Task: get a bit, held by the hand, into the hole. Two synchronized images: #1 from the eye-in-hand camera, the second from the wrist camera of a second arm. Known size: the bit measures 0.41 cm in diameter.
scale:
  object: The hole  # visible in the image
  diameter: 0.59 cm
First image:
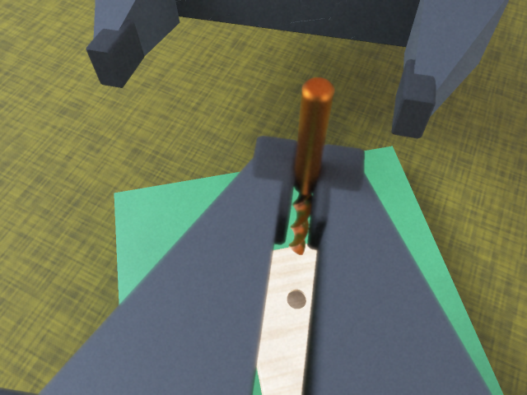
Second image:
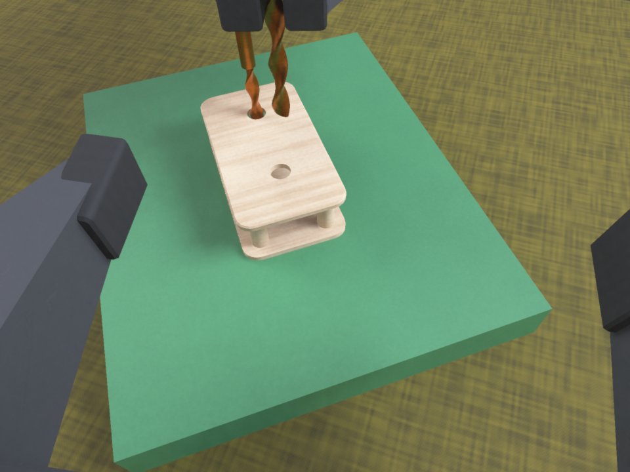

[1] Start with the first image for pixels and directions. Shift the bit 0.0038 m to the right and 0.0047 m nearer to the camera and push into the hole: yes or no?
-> No. Swing the bit's top 2 degrees to the right, pivoting on its bottom. Then make that move, and guide it straight in.

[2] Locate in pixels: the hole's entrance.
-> (296, 299)

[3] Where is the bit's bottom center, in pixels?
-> (296, 249)

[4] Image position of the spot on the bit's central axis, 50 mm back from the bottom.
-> (314, 113)

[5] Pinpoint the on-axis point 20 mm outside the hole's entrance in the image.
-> (304, 277)

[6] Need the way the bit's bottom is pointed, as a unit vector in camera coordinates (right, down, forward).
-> [0.02, 0.49, 0.87]

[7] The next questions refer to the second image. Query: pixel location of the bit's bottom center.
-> (281, 113)

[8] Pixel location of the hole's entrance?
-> (280, 171)

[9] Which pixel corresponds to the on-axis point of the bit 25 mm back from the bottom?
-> (274, 7)

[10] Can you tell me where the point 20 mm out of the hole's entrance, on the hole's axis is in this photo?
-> (272, 114)

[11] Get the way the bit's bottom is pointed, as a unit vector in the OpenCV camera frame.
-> [-0.01, 0.58, 0.81]

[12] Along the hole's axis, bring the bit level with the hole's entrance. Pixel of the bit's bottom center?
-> (289, 185)

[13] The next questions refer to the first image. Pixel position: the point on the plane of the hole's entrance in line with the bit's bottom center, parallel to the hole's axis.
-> (288, 280)
